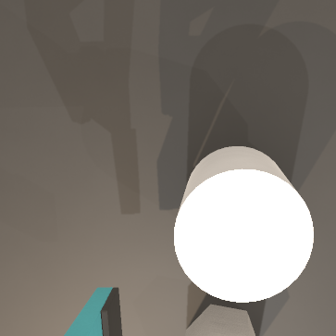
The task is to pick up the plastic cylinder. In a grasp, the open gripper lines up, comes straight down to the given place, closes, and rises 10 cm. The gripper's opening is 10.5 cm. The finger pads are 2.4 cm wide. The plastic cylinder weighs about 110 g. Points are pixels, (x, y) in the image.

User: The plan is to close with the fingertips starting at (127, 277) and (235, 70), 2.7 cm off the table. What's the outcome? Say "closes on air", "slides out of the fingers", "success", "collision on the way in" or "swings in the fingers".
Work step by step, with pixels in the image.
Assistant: Way in: clear.
The fingers overlap it by 3.3 cm from their tips.
They meet a corner or a slope.
That's too steep for friction to hold.
Answer: slides out of the fingers
